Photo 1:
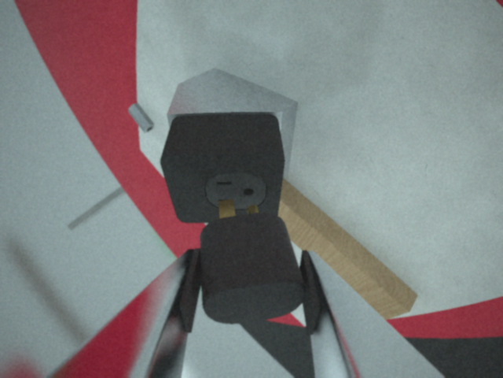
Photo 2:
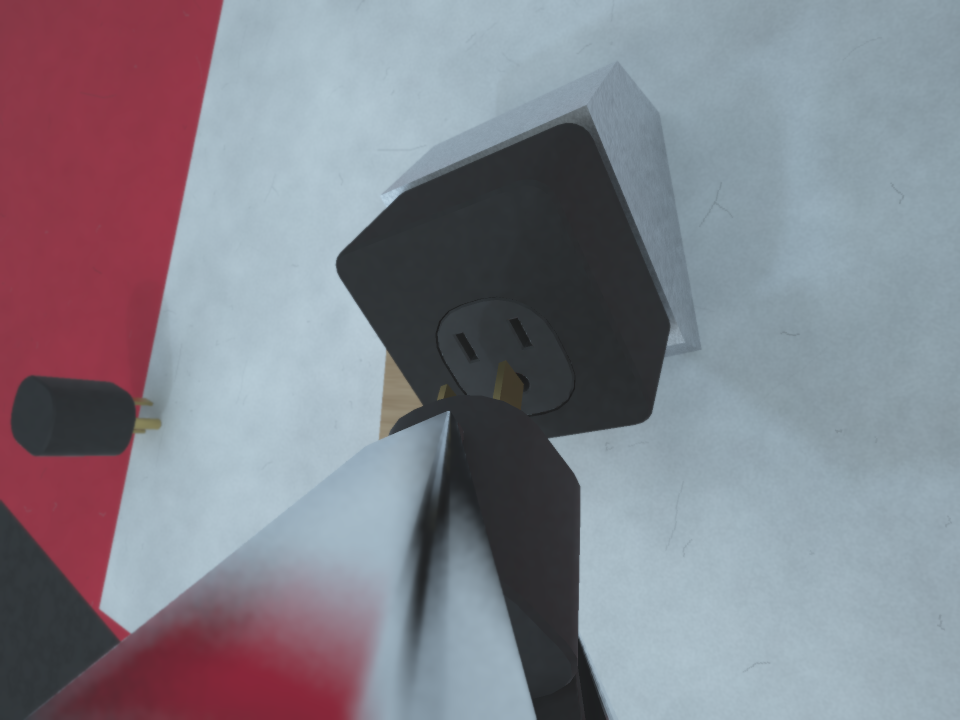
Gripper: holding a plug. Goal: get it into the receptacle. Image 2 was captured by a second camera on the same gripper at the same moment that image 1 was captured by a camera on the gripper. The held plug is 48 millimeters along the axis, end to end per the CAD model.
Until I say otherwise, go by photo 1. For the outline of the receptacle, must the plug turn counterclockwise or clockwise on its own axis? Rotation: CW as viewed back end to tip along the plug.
Clockwise
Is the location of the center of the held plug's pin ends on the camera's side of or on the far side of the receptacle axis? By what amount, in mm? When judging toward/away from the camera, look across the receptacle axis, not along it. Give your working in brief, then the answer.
Photo 1: tip at (239, 210), receptacle at (235, 192)
Photo 2: tip at (496, 402), receptacle at (504, 361)
Let g be the gap along the axis, d the offset away from photo 1's camera, and s the offset to the right in photo 1
s ≈ 1.5 mm
In photo 1 it looks 7.6 mm out along the axis: 0.75 g + 0.66 d = 7.6
In photo 2 it looks 2.2 mm across the axis (right is positive): -0.68 d + 0.73 s = 2.2
Solving: g = 11.6 mm, d = -1.6 mm
=> 1.6 mm to the camera's side
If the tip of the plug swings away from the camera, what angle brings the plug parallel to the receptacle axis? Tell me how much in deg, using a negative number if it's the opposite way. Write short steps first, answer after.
If it were straight, the plug would be seen about 52° from end-on
It's seen about 43° from end-on
Its back end leans 52 - 43 = 9° towards the camera, so its tip points away from the camera
=> -9
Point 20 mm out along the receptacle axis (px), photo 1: (235, 228)
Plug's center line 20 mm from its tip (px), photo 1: (244, 244)
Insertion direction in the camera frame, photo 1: [-0.03, -0.75, 0.67]
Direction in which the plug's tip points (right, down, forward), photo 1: [-0.14, -0.61, 0.78]
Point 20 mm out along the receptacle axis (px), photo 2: (470, 427)
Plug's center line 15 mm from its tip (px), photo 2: (486, 462)
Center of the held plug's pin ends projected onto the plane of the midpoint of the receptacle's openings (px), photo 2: (514, 365)
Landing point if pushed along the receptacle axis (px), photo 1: (239, 190)
